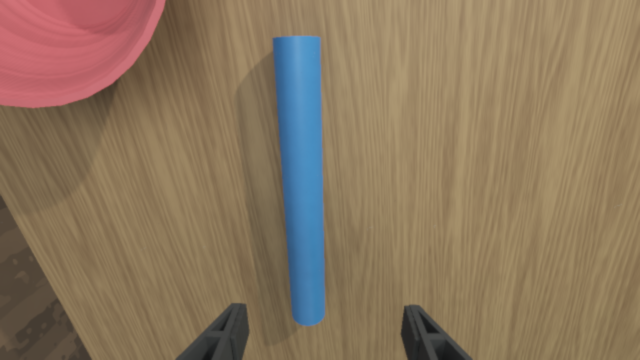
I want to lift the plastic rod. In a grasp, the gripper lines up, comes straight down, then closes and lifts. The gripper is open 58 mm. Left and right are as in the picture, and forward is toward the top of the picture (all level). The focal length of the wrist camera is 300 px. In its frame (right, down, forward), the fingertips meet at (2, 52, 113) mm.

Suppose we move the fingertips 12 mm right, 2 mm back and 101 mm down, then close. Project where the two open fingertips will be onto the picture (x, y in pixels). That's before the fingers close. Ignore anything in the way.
(300, 204) and (384, 204)

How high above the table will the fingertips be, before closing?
10 mm

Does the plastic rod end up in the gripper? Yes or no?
No
